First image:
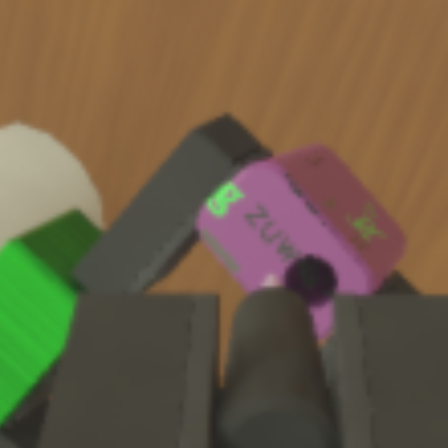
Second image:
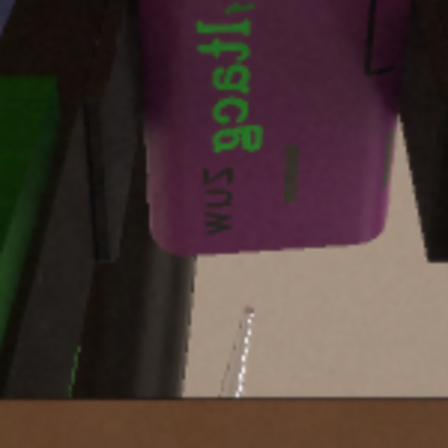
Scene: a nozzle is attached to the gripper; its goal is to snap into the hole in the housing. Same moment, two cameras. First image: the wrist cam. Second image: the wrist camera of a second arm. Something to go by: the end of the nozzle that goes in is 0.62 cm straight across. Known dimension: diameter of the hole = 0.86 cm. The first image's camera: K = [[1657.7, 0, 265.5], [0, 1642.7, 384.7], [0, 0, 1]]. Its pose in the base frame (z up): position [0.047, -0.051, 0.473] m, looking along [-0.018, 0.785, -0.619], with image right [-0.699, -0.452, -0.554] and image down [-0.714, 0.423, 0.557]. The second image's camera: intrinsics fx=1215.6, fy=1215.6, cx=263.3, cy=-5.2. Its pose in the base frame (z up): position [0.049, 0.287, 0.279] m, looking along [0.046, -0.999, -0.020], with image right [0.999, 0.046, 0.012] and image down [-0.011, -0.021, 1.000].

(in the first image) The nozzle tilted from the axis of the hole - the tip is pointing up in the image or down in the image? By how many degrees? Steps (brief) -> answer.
Tip at (271, 278)
50 mm back along its center line: (272, 322)
If it were straight, that would be at (198, 333)
The difference has a component of 12.3 px up in the image
At about 8.65 px/mm, that's 12.3 / 8.65 = 1.4 mm
Its rear end leans asin(1.4 / 50) = 2° that way, so its tip points down in the image
Answer: Down, 2°
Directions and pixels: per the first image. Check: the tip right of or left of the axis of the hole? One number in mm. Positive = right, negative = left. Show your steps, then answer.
Tip at (271, 278), hole at (310, 282)
Gap along the axis ≈ 20.0 mm
Pushed straight in, it lands at (293, 261)
Its miss has a component of 17.0 px left
Scale that way ≈ 6.41 px/mm
Offset = 17.0 / 6.41 = 2.7 mm
Answer: -2.7
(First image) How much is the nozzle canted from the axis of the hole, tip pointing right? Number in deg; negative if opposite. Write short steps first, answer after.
Tip at (271, 278)
50 mm back along its center line: (272, 322)
If it were straight, that would be at (198, 333)
The difference has a component of 73.2 px right
At about 8.68 px/mm, that's 73.2 / 8.68 = 8.4 mm
Its rear end leans asin(8.4 / 50) = 10° that way, so its tip points left
Answer: -10
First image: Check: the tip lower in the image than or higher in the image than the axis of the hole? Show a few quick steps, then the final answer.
Tip at (271, 278), hole at (310, 282)
Gap along the axis ≈ 20.0 mm
Pushed straight in, it lands at (293, 261)
Its miss has a component of 20.3 px up in the image
Scale that way ≈ 6.38 px/mm
Offset = 20.3 / 6.38 = 3.2 mm
Answer: Higher
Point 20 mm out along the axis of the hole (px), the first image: (290, 300)
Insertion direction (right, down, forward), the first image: [0.17, -0.19, 0.97]
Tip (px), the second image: (248, 310)
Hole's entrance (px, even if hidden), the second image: (216, 204)
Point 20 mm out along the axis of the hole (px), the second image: (217, 313)
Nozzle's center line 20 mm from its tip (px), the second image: (232, 386)
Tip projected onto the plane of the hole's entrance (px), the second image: (250, 201)
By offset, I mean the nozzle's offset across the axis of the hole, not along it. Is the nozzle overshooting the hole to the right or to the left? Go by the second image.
right
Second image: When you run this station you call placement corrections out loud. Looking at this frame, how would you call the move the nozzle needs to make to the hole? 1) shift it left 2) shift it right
1
